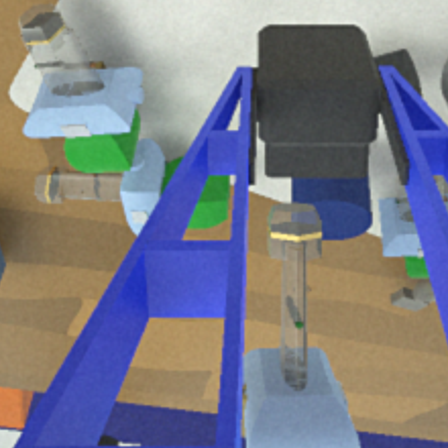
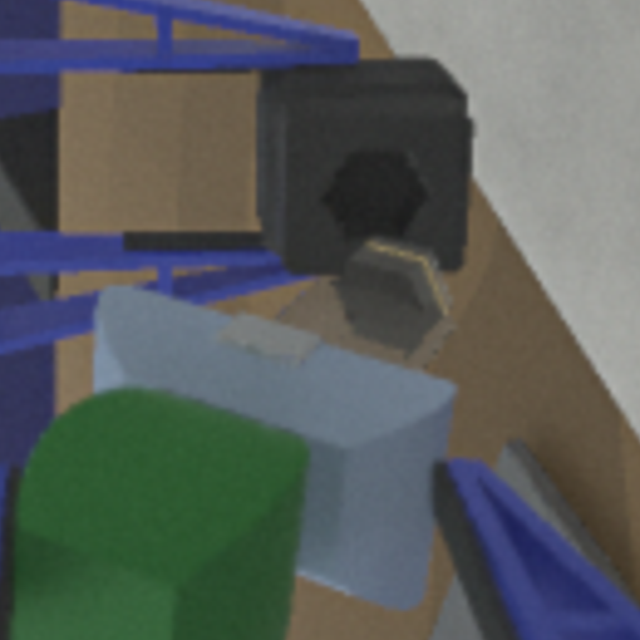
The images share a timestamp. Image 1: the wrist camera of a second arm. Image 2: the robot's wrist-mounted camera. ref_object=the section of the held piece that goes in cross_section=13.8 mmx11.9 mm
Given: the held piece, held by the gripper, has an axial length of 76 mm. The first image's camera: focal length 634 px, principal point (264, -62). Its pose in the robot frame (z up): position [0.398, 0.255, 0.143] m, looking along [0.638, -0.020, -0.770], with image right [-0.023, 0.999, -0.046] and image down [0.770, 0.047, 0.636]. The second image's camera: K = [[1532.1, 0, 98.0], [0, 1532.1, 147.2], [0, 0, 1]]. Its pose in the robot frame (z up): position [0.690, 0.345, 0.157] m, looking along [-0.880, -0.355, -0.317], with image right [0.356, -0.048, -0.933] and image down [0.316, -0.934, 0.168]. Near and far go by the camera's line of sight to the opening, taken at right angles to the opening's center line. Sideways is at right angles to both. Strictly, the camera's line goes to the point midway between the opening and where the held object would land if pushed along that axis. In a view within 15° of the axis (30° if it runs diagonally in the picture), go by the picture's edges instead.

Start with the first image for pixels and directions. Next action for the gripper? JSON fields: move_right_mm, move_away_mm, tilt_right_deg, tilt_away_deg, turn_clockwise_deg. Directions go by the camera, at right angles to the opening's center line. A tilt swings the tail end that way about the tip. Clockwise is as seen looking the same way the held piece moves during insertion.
{"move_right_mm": 3.9, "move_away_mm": 0.2, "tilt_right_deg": -1, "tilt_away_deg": 30, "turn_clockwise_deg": -4}
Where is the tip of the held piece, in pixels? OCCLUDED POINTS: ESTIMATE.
(294, 207)
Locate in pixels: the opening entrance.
(312, 142)
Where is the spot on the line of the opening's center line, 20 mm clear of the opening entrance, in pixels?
(310, 211)
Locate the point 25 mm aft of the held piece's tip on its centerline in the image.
(293, 321)
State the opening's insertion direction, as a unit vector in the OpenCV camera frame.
[0.00, -0.95, -0.33]
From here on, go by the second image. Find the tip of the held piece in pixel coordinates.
(404, 281)
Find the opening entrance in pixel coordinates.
(377, 196)
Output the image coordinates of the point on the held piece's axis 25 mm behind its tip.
(326, 366)
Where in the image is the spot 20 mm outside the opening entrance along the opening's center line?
(406, 254)
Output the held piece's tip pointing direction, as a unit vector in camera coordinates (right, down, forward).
[0.50, -0.30, 0.81]
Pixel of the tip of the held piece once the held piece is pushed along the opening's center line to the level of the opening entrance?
(377, 224)
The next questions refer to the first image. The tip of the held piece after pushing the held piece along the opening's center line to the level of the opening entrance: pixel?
(295, 141)
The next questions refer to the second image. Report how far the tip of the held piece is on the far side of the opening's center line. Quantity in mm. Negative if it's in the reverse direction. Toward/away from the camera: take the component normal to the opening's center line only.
+4
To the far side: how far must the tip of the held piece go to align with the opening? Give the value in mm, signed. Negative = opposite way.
-4
